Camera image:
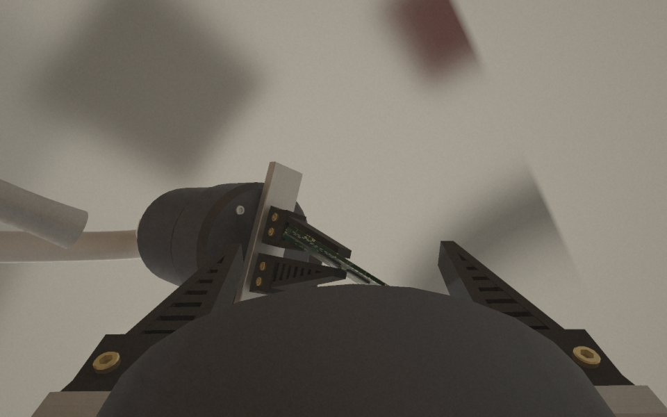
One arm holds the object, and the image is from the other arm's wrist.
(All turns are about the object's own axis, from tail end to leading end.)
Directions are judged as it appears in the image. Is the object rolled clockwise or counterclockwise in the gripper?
Clockwise

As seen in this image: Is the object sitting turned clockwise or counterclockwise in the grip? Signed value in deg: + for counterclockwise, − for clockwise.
-18
